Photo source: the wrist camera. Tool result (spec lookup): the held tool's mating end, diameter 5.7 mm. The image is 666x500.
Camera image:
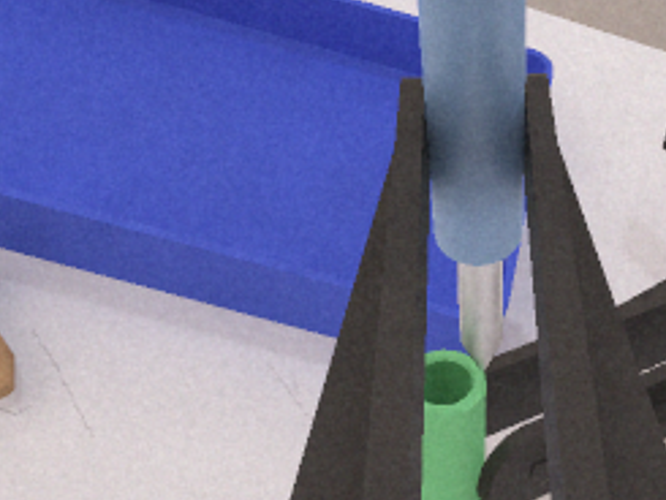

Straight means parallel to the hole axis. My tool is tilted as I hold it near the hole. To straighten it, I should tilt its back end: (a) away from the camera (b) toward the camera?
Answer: a
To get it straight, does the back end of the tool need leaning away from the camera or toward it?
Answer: Away from the camera
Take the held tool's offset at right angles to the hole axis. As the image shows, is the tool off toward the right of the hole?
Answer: Yes
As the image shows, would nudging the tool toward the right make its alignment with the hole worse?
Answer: Yes
